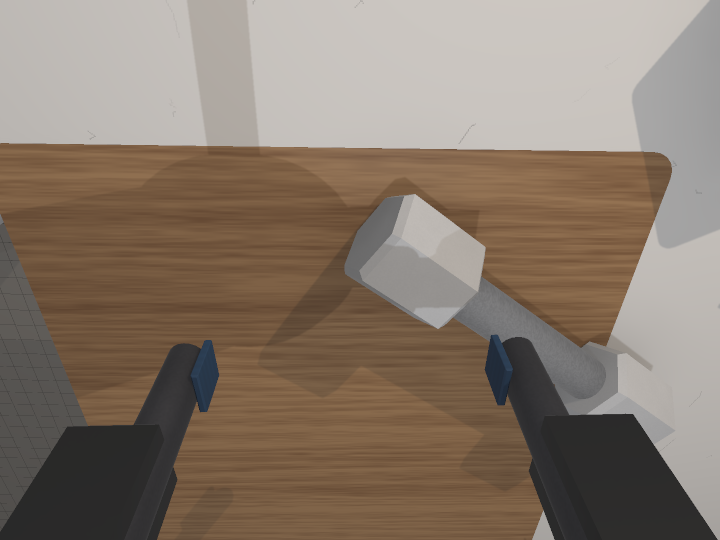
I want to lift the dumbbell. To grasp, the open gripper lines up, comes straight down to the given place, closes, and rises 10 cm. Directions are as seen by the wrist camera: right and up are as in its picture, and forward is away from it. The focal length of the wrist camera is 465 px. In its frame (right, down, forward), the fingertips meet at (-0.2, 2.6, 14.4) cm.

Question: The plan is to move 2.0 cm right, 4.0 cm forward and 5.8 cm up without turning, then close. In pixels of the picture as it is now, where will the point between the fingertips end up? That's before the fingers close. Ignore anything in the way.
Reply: (403, 189)

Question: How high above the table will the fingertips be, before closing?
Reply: 3.1 cm

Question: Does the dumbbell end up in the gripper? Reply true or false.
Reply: false
